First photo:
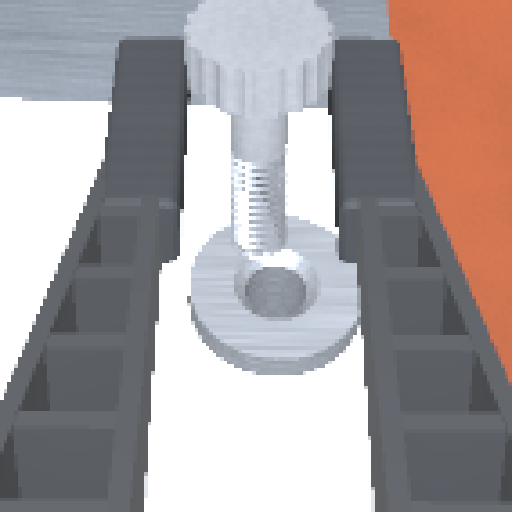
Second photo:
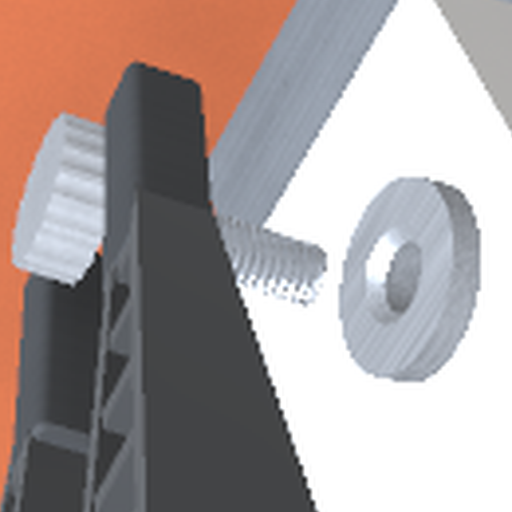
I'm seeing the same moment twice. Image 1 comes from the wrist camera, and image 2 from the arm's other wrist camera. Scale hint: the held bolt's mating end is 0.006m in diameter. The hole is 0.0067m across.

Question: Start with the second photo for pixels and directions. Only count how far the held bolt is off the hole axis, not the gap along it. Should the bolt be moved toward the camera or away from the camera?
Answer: toward the camera

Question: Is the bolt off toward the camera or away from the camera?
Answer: away from the camera

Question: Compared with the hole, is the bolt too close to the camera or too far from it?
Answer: Too far

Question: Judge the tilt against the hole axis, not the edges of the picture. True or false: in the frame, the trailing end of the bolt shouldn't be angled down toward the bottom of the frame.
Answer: False

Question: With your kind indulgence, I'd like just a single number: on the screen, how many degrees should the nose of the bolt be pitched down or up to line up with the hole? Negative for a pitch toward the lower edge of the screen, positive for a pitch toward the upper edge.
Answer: +4°

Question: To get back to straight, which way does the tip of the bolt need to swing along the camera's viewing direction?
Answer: Away from the camera

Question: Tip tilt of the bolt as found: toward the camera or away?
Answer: As found, the tip is tilted 9° toward the camera.

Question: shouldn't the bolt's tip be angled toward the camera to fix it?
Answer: no

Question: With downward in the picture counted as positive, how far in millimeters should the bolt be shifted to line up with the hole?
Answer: -2 mm

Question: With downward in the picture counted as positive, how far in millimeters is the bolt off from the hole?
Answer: +2 mm
